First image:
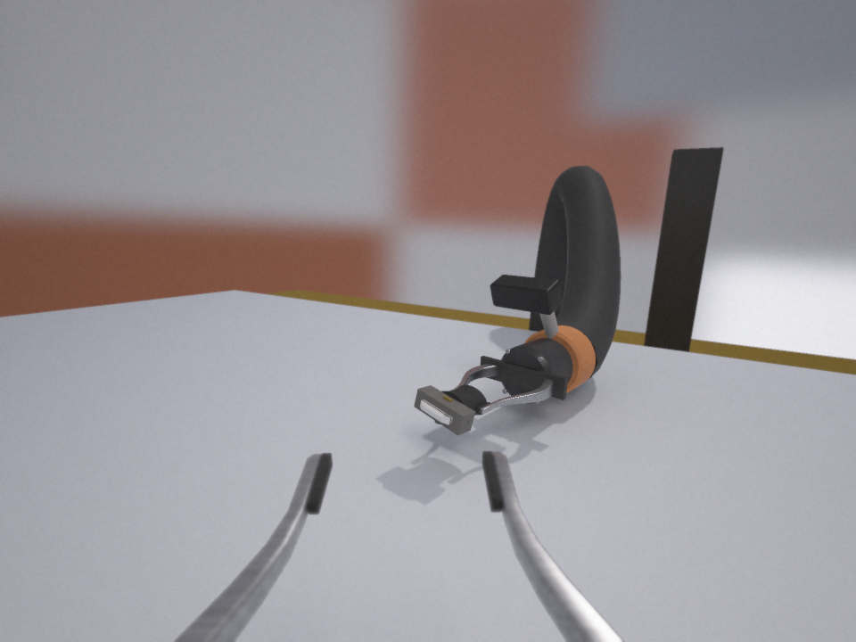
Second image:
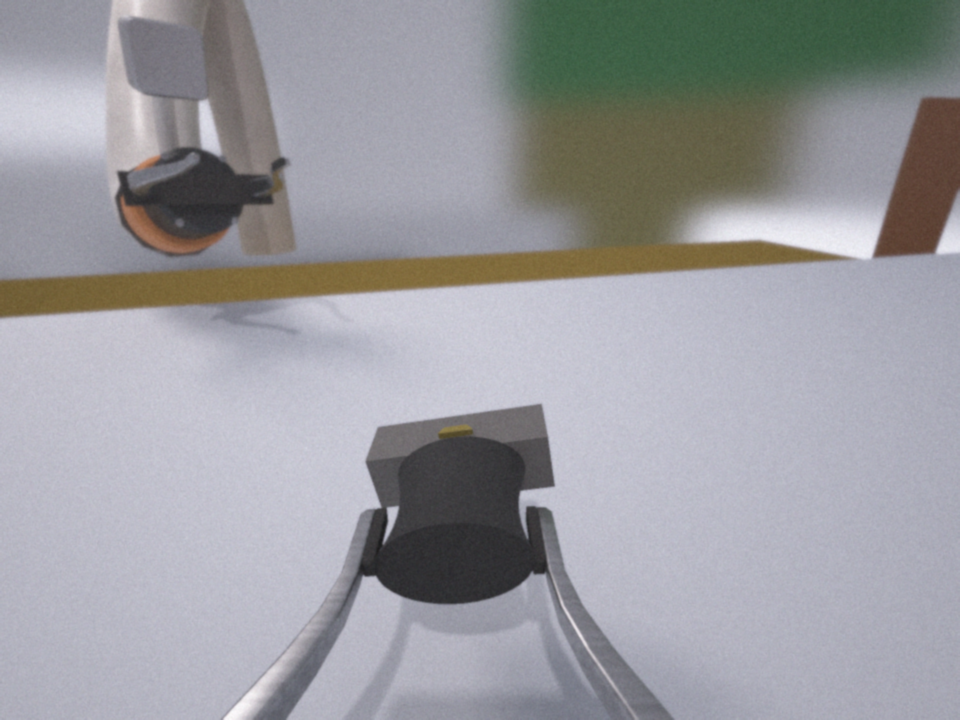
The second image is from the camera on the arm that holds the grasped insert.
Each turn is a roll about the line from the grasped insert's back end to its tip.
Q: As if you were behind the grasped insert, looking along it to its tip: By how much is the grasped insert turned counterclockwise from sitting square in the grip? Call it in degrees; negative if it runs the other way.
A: 9.8
